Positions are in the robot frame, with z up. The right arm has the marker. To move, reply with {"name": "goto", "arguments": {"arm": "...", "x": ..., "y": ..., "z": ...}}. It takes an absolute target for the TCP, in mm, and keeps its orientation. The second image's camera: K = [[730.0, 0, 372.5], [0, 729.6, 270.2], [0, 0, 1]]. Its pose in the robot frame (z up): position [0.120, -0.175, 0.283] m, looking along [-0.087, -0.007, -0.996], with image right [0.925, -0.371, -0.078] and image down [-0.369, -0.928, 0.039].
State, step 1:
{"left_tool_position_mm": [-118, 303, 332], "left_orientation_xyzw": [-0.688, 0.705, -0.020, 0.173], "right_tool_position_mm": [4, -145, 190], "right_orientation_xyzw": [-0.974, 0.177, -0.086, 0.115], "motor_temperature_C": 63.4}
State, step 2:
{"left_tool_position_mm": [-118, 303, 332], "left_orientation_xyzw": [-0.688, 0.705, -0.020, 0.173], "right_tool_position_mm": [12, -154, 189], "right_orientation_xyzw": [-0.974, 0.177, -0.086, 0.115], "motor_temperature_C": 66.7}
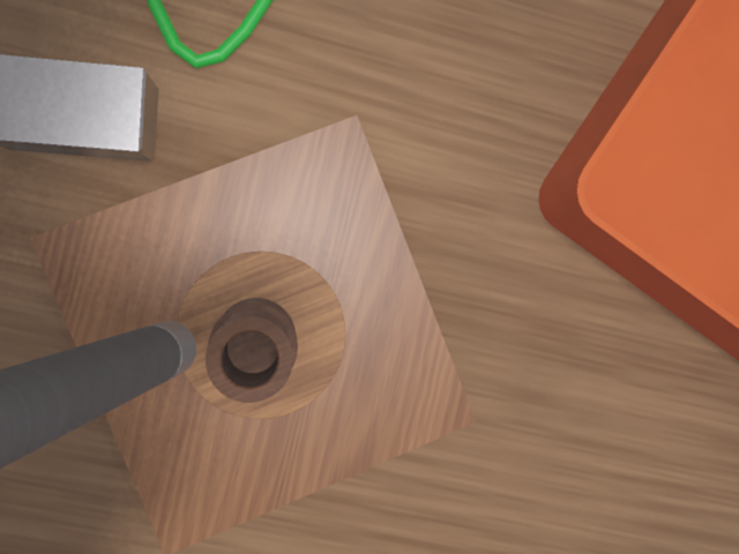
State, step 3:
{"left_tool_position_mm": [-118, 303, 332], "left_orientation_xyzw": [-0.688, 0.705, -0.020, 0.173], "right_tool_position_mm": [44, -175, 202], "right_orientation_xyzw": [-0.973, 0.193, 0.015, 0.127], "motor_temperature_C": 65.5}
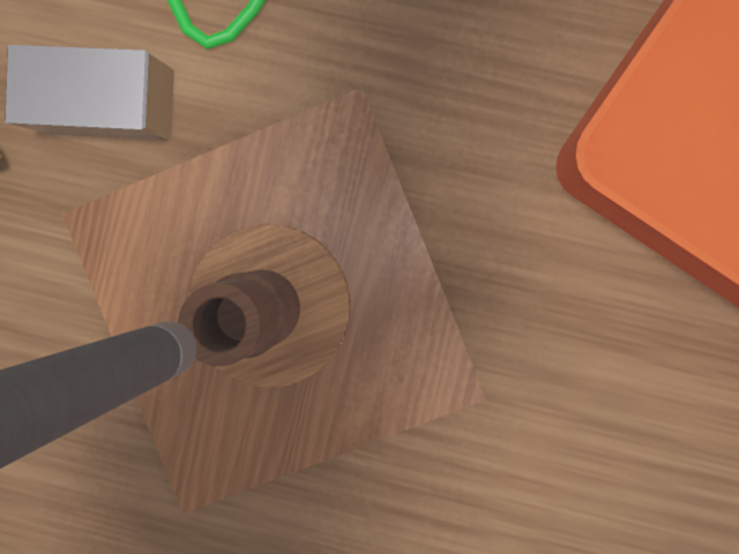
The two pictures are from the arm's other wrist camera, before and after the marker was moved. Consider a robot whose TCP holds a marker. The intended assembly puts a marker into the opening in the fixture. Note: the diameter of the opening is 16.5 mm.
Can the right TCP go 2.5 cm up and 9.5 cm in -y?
{"name": "goto", "arguments": {"arm": "right", "x": 44, "y": -270, "z": 227}}

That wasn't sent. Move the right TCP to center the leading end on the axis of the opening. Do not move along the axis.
{"name": "goto", "arguments": {"arm": "right", "x": 51, "y": -174, "z": 202}}

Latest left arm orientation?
[-0.688, 0.705, -0.020, 0.173]

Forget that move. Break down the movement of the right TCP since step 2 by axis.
[32, -21, 13]
